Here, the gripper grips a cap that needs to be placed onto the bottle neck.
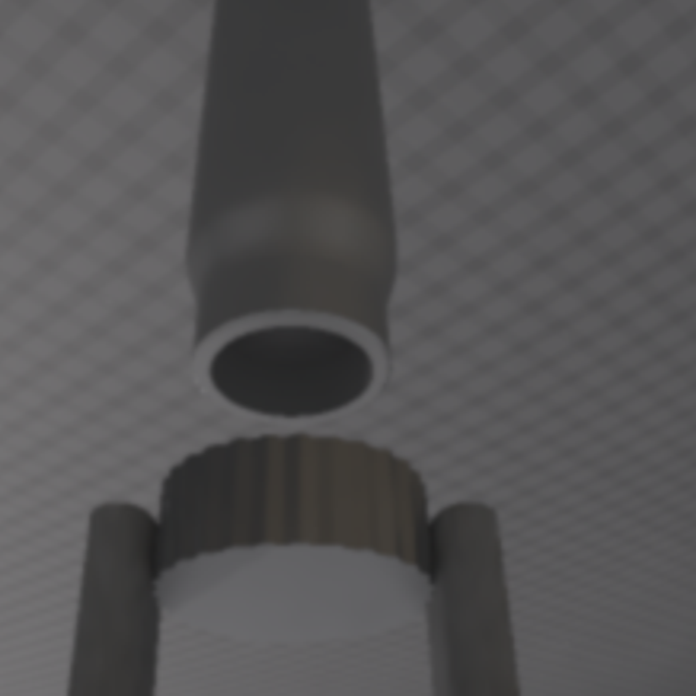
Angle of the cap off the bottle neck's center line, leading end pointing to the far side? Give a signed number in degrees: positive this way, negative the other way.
0.0

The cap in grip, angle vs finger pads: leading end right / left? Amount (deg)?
0.0°

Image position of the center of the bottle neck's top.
[291, 374]

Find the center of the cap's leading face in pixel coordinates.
[293, 499]

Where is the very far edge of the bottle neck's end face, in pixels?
[291, 424]

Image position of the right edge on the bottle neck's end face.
[387, 373]

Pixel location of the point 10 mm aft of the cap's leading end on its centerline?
[293, 579]

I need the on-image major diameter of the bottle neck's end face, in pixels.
192 px

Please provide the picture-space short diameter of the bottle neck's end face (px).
108 px

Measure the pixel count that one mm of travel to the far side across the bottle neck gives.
4.6
